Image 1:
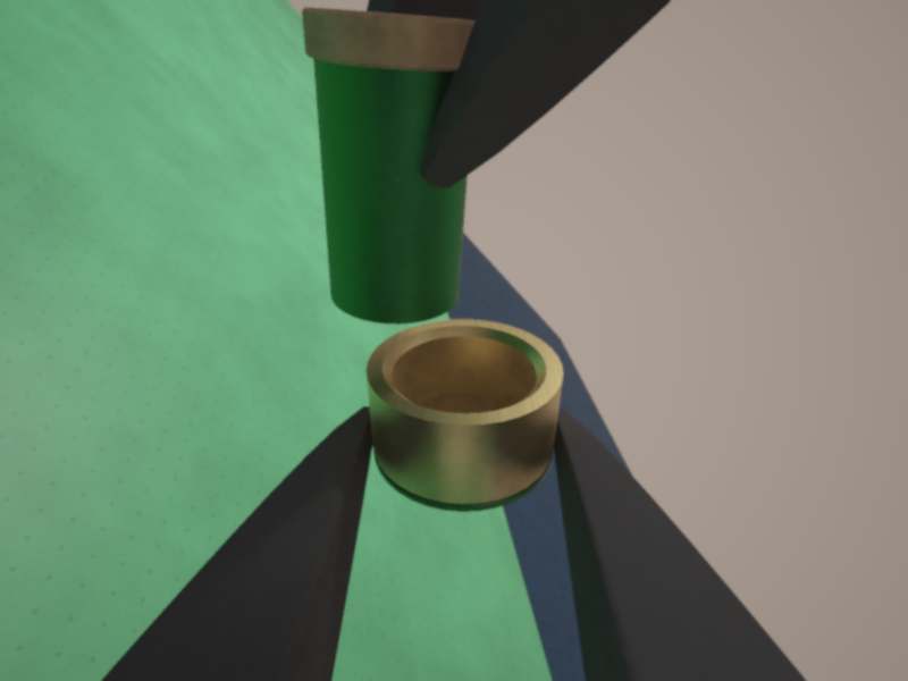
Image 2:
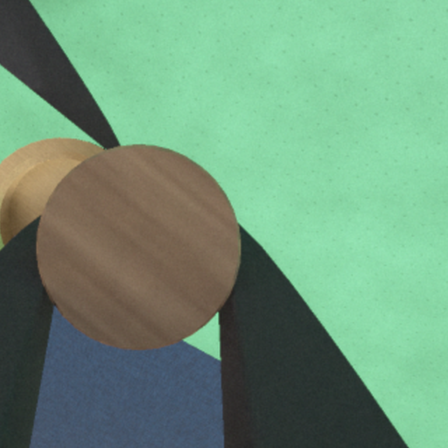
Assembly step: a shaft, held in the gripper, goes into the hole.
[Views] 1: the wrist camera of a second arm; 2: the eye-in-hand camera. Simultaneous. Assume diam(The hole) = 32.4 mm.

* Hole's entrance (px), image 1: x=464, y=363
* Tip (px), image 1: x=395, y=291
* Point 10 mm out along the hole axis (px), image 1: x=465, y=323
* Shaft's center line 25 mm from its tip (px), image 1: x=395, y=186
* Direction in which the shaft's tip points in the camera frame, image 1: [-0.07, 0.85, 0.53]
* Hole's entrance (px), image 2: x=60, y=220
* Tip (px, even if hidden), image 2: x=144, y=208
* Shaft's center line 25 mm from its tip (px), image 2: x=142, y=221
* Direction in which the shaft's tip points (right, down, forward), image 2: [0.01, 0.02, 1.00]
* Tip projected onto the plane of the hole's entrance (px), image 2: x=142, y=203
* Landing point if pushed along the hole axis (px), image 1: x=397, y=332

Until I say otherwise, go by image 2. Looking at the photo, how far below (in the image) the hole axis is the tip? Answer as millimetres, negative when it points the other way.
-4

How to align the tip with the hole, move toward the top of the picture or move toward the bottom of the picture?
Down

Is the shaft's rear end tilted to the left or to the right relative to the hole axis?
Left

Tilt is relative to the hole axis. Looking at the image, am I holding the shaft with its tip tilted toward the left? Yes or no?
No

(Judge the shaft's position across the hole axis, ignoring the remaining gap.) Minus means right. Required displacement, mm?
21 mm

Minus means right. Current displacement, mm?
-21 mm

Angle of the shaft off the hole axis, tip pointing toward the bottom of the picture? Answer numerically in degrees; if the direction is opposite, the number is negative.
-0.7

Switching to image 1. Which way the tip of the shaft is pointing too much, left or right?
It points too much to the left.
